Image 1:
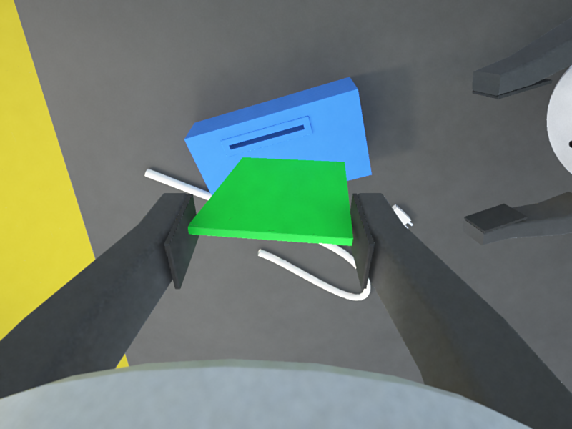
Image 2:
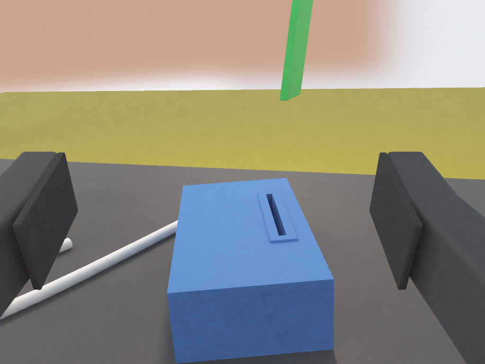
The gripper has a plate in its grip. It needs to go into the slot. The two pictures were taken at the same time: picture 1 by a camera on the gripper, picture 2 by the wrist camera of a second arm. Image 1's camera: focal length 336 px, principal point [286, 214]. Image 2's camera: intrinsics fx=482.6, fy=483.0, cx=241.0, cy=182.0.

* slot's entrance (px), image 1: [266, 137]
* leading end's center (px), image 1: [292, 161]
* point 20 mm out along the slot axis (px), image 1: [264, 149]
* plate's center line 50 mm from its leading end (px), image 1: [278, 203]
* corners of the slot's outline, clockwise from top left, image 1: [228, 145], [303, 124], [304, 129], [230, 149]
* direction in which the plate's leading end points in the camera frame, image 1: [0.12, -0.45, 0.89]
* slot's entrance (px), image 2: [275, 212]
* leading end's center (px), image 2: [291, 96]
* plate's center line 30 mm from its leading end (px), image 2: [301, 22]
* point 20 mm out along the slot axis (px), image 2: [273, 174]
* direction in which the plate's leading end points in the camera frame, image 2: [-0.11, 0.96, 0.24]
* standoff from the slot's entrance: 60.2 mm
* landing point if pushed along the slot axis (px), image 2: [294, 227]
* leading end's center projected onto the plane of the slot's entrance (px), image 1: [290, 120]
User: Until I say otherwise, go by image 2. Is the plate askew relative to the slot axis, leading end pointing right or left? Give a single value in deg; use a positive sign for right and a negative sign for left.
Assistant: -9
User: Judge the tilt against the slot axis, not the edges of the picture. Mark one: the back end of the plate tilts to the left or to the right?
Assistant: right
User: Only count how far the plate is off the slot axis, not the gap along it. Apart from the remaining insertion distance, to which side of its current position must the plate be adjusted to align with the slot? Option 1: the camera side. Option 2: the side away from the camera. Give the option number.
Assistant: 2
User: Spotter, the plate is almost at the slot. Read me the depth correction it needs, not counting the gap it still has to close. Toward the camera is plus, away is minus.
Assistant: -18.0 mm
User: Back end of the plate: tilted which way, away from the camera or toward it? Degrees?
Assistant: Away from the camera, 6°
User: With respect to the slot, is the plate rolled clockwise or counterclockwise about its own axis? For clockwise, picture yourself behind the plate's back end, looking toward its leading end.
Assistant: clockwise
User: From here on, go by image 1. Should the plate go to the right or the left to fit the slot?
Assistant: It should go to the left.
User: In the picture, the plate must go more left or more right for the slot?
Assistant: More left
